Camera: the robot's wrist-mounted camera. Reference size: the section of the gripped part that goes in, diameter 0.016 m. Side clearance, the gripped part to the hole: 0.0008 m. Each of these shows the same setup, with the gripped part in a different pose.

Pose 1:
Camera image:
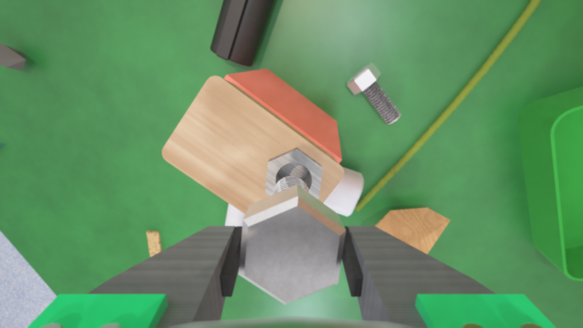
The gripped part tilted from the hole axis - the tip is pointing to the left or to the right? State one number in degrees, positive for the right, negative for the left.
-0.2
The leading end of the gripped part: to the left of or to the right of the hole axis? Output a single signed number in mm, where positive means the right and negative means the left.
-1.3
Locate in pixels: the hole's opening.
[293, 180]
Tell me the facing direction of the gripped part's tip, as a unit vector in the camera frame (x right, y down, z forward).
[0.00, -0.17, 0.99]

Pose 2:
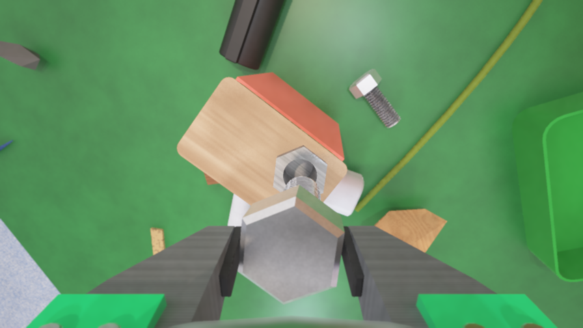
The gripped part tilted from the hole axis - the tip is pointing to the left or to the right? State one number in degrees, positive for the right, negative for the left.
5.6
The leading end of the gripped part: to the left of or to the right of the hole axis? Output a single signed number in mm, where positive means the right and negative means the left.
0.2
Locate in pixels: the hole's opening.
[300, 175]
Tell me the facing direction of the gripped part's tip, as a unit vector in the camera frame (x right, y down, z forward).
[0.10, -0.17, 0.98]

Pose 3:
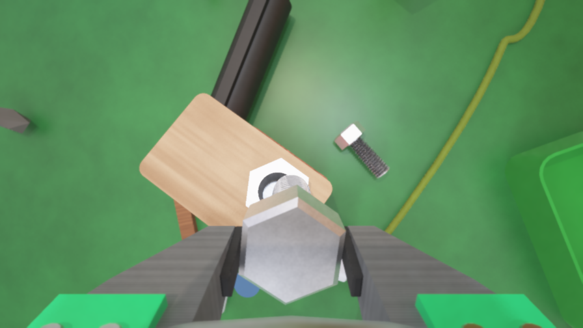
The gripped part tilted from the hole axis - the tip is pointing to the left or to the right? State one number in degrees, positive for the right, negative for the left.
0.9
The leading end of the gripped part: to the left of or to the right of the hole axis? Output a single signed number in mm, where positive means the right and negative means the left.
6.1
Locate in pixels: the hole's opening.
[277, 191]
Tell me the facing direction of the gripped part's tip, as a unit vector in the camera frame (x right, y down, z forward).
[0.00, -0.19, 0.98]

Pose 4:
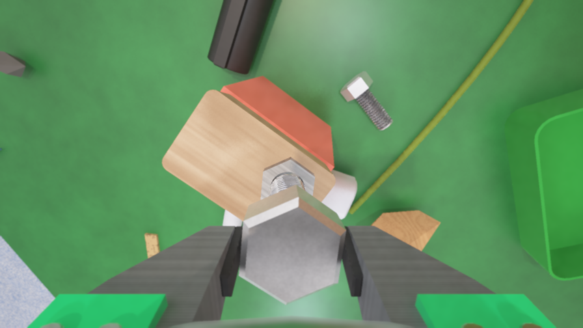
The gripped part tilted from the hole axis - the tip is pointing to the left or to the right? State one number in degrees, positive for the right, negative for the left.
-1.4
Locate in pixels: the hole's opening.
[287, 188]
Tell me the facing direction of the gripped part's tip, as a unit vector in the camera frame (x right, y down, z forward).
[-0.04, -0.19, 0.98]

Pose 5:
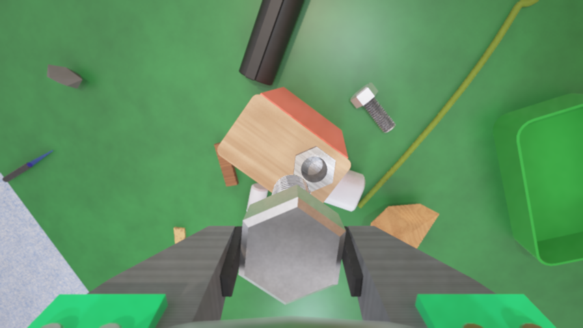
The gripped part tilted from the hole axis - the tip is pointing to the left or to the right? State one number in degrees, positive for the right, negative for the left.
-0.2
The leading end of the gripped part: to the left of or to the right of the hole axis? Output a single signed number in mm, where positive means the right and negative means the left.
-14.8
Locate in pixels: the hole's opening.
[314, 169]
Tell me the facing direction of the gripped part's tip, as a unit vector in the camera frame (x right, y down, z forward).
[0.00, -0.19, 0.98]
